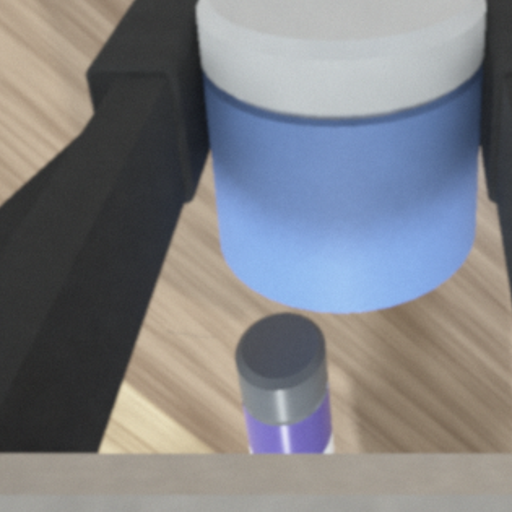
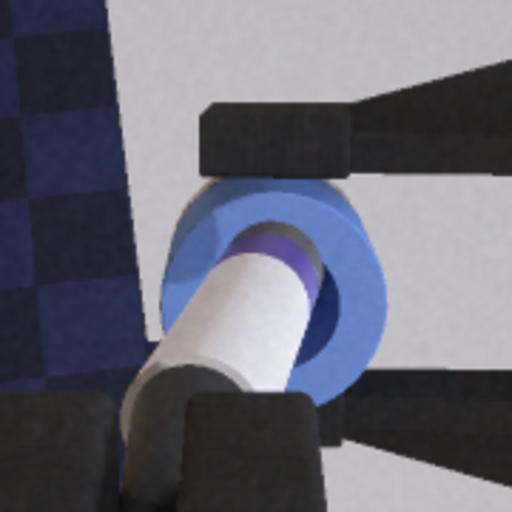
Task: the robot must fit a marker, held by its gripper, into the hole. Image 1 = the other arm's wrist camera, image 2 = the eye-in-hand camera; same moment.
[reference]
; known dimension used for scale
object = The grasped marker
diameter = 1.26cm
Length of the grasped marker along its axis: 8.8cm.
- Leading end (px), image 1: (280, 344)
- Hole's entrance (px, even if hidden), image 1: (349, 223)
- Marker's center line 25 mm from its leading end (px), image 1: (292, 450)
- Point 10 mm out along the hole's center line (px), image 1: (350, 285)
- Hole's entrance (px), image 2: (273, 307)
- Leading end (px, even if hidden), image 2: (273, 269)
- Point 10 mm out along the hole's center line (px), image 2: (275, 325)
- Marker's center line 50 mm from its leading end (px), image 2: (211, 390)
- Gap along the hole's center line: 20.9 mm
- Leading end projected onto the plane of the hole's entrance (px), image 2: (269, 236)
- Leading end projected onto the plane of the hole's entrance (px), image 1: (270, 220)
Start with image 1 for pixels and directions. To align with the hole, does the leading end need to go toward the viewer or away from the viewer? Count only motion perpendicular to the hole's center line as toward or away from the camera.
Toward
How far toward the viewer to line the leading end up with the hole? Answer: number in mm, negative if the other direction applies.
2.0
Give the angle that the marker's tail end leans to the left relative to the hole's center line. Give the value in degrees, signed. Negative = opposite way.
-1
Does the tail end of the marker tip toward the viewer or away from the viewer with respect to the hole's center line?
Away
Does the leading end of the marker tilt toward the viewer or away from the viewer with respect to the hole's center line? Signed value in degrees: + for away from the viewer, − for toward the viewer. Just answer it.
-8
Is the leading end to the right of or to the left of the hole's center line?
Left
